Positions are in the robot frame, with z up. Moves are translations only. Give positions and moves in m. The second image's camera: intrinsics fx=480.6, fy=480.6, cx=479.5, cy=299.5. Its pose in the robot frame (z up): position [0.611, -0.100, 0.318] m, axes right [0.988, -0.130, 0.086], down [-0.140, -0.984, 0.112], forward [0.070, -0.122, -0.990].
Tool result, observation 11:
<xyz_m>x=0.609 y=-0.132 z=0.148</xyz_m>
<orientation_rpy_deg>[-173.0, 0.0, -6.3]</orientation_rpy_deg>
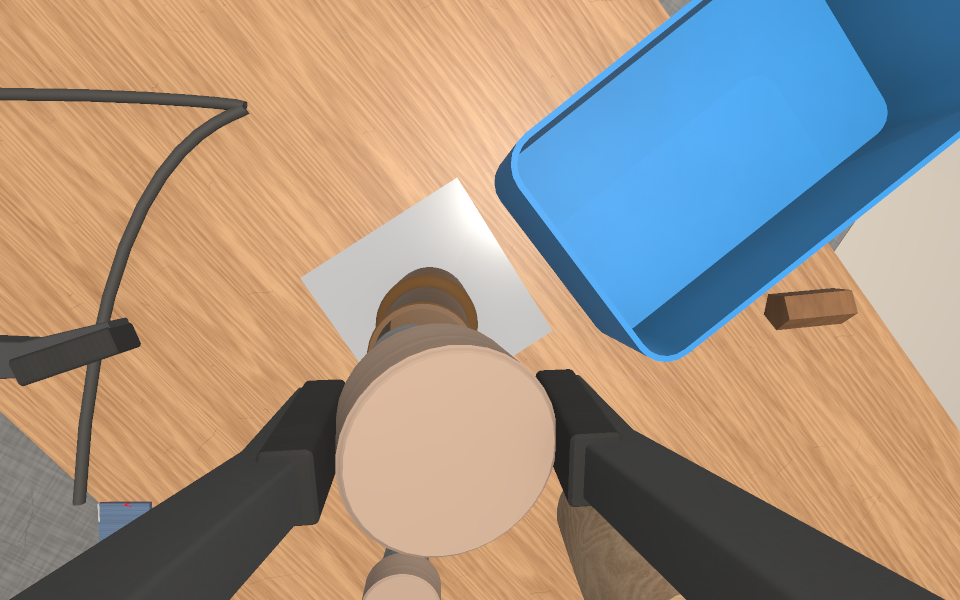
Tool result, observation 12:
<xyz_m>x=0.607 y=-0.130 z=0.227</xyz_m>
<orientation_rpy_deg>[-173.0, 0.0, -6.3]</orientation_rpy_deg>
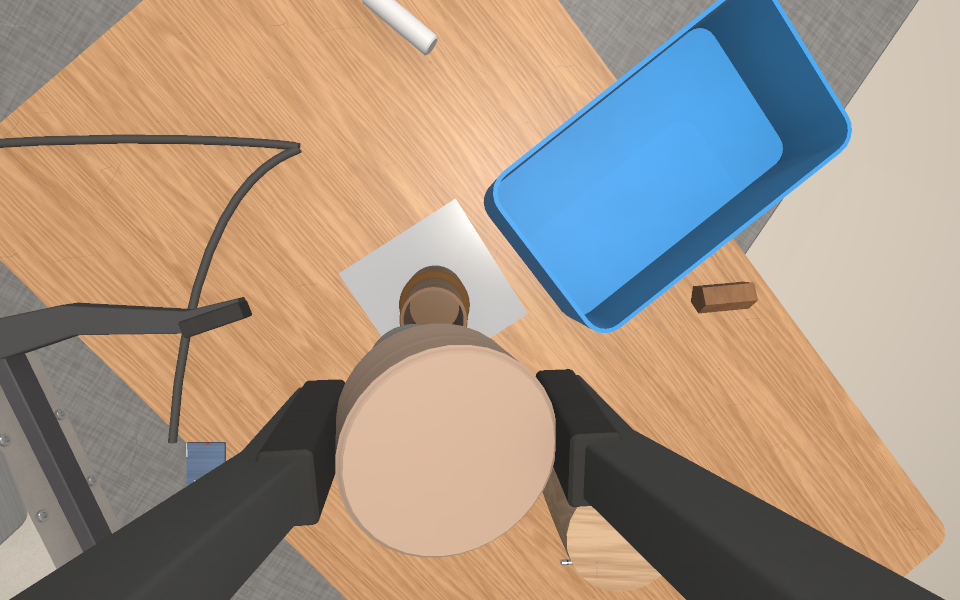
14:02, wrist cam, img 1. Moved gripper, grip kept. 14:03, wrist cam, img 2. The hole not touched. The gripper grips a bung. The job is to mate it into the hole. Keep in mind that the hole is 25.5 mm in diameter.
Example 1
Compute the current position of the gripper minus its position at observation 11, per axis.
x=-0.002 y=0.002 z=0.079
